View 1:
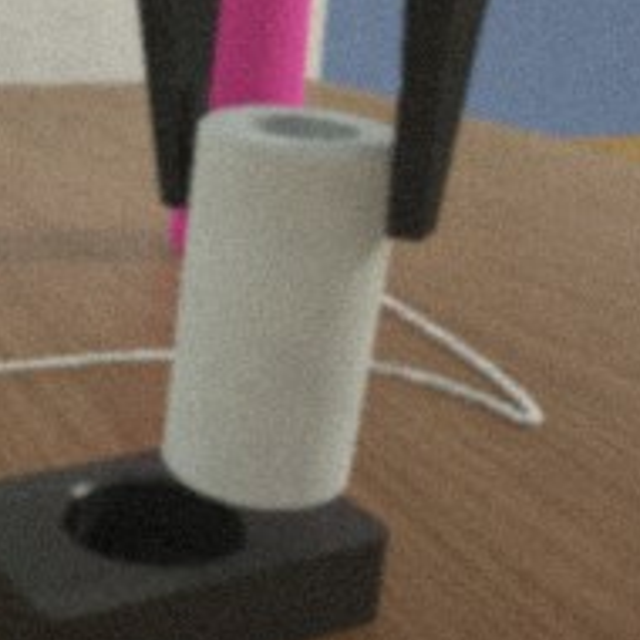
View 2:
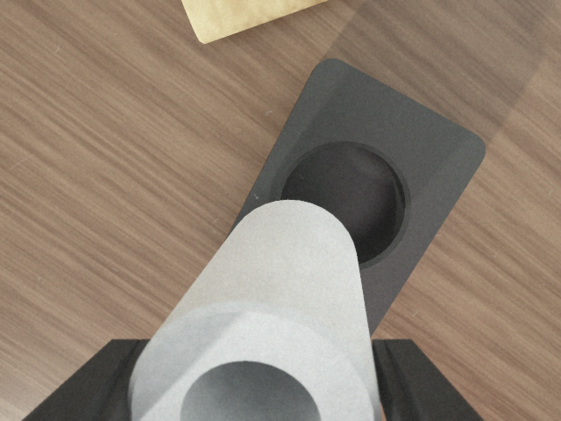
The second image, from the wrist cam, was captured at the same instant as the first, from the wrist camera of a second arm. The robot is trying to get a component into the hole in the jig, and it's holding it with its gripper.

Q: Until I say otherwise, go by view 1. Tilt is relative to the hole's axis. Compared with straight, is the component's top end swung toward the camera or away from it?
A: The top end is swung toward the camera.
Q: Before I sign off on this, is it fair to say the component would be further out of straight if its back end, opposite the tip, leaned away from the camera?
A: No
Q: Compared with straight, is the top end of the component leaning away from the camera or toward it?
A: Toward
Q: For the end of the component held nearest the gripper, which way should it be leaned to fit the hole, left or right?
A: left
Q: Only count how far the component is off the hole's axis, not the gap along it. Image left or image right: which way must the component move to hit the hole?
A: Image left
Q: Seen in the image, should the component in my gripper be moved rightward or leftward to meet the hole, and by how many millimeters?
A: Leftward, 20.2 mm
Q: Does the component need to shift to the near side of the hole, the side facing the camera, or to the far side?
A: near
